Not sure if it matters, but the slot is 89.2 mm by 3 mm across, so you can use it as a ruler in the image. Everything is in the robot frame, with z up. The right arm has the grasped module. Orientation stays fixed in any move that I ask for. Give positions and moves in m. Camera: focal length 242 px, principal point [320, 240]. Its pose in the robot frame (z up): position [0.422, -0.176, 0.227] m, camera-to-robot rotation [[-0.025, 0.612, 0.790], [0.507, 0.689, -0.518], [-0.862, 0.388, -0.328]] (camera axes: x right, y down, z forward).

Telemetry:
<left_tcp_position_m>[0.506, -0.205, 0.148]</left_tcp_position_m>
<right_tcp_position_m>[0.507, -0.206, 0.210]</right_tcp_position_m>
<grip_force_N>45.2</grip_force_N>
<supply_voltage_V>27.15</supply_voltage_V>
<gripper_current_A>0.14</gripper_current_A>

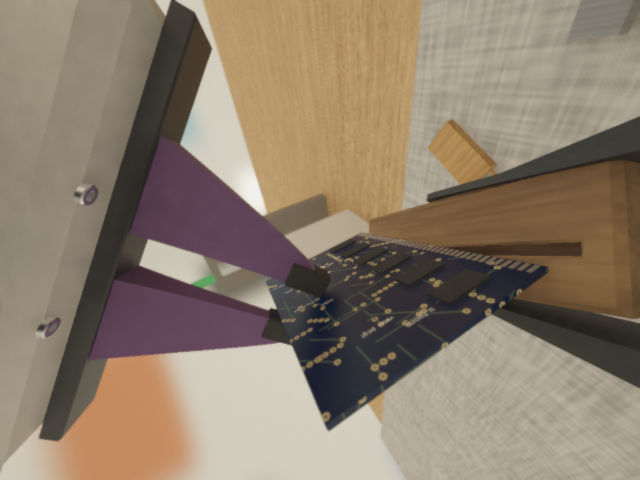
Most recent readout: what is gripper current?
0.14 A
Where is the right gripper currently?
[0.507, -0.206, 0.210]
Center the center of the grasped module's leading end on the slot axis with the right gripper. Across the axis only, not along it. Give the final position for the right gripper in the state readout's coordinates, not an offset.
[0.505, -0.202, 0.211]
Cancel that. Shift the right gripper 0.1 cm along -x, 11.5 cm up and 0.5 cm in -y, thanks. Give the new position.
[0.506, -0.211, 0.325]
